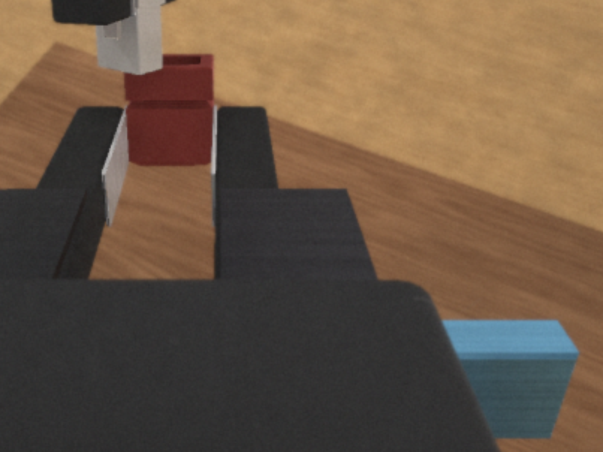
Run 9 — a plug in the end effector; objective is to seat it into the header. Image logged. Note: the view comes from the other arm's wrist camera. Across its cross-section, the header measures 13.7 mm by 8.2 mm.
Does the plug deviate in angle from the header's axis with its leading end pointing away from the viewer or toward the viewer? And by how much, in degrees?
0°

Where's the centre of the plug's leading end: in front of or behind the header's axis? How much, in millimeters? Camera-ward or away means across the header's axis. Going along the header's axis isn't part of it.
6 mm in front

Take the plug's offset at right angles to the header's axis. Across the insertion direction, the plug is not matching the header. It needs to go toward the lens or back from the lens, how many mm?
Back from the lens, 6 mm.

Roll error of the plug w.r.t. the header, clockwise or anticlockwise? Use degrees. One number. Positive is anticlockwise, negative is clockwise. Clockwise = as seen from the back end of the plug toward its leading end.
-36

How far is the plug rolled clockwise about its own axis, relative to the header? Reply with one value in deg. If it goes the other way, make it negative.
+36
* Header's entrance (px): (170, 60)
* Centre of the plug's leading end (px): (130, 67)
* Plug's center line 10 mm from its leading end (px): (127, 21)
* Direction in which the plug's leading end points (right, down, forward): [0.00, 0.95, 0.30]
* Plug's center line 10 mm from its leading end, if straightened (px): (127, 22)
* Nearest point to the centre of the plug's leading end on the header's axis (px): (170, 59)
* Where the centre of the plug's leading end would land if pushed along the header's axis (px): (130, 68)
